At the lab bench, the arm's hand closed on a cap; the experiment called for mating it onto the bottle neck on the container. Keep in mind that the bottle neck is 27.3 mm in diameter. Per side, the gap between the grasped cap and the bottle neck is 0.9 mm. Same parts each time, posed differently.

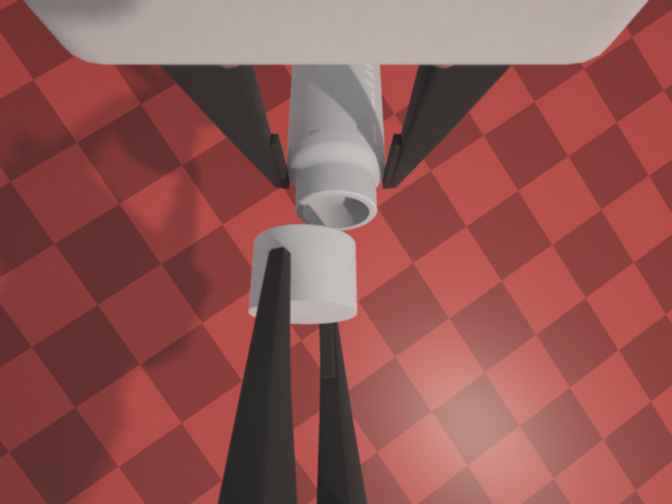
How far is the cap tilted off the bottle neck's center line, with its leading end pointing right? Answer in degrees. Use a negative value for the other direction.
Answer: 0

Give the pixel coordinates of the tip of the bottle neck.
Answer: (335, 213)

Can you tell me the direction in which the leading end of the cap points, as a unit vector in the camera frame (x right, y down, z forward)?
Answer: [0.00, -0.93, 0.36]

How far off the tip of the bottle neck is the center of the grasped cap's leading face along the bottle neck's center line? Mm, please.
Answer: 12 mm

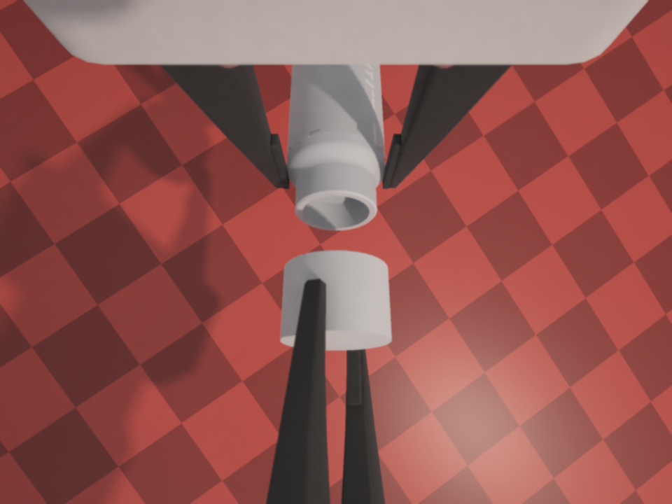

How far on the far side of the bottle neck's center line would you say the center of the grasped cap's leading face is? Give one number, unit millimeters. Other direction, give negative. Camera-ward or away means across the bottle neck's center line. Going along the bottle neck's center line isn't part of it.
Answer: 0

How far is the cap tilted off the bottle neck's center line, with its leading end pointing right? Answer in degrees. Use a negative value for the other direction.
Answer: 0

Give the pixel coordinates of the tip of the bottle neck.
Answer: (335, 213)

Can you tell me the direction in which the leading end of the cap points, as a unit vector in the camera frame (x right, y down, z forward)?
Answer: [0.00, -0.92, 0.39]

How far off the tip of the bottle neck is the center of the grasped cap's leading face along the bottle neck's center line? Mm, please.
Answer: 20 mm
